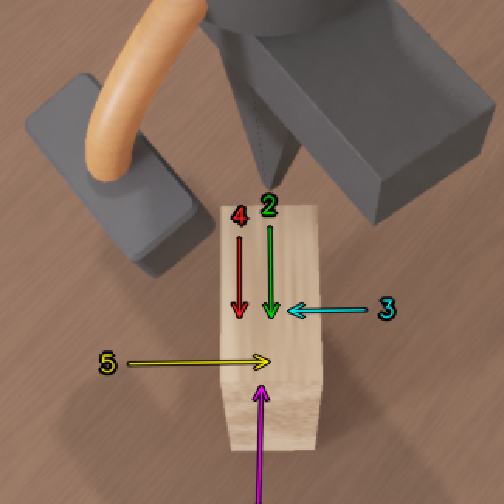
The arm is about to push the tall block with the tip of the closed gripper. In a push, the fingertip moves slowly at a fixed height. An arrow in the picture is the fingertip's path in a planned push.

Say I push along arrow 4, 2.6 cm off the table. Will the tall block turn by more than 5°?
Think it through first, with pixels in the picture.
The push goes from [239, 238] to [239, 316].
In the picture, it goes mostly down.
The center of mass is at [271, 336]. Projected to the push's height, it's at [271, 352].
The push's line passes left of the center of mass.
Pushing down, left of the center of mass, turns it counterclockwise.
Answer: Yes
